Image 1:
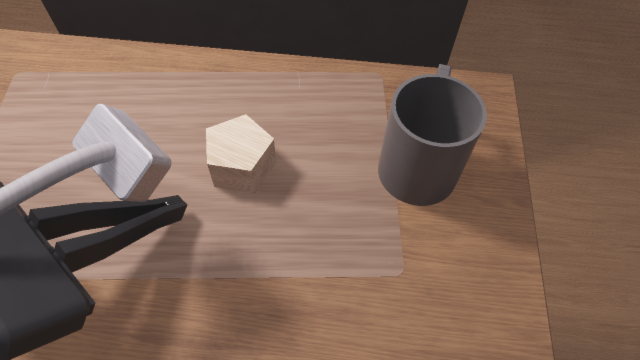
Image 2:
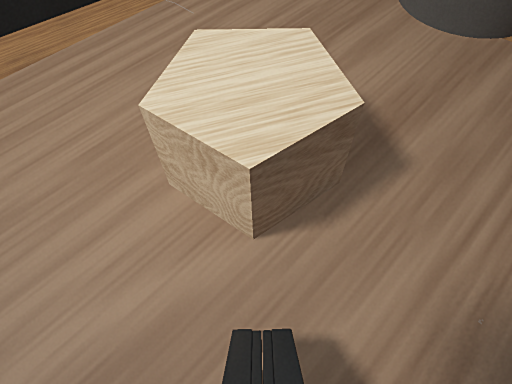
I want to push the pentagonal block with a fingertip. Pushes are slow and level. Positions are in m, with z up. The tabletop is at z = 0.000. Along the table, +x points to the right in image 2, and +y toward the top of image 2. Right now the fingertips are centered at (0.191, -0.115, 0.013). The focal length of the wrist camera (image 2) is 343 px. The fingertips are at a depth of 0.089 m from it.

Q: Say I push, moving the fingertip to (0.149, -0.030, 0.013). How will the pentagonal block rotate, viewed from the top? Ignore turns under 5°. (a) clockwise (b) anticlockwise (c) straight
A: a
